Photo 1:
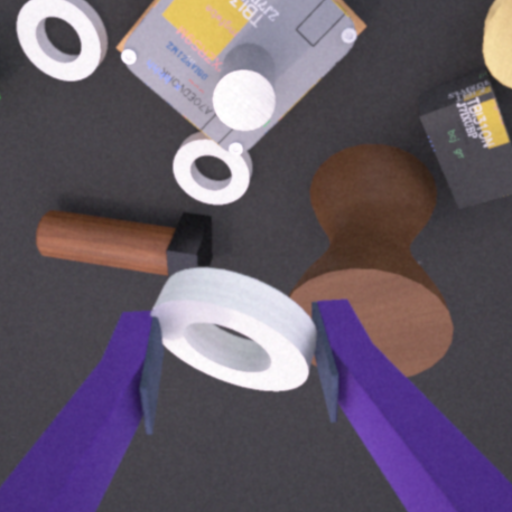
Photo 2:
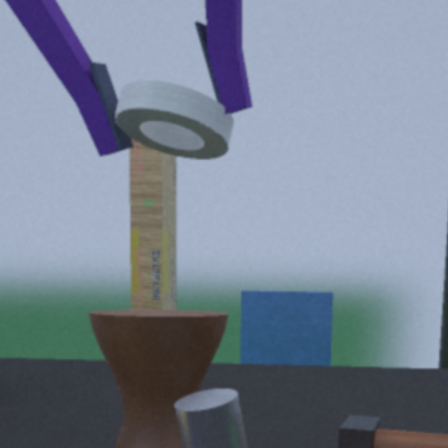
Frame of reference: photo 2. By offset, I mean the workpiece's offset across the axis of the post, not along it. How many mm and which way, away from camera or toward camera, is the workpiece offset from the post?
29 mm away from the camera.
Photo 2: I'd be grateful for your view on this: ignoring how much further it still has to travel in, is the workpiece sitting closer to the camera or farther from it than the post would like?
farther
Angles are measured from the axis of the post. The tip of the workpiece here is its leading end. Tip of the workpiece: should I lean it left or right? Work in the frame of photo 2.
Right.
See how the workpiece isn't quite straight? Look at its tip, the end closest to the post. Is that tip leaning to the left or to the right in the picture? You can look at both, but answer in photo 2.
Left
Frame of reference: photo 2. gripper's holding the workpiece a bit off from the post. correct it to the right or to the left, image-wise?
to the left
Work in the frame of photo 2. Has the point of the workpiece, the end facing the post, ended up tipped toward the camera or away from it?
Toward the camera
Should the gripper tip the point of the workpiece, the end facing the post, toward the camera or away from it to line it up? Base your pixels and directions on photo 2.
Away from it
